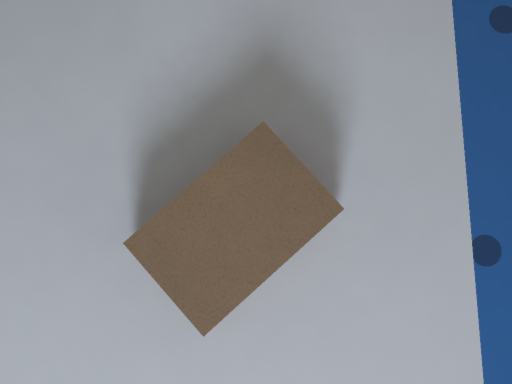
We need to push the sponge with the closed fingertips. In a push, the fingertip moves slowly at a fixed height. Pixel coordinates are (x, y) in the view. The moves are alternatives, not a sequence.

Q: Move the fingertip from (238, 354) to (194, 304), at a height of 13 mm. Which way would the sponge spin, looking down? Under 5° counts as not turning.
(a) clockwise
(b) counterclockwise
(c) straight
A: a

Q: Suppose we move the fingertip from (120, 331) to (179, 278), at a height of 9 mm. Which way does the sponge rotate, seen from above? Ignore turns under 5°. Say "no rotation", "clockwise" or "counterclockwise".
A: no rotation
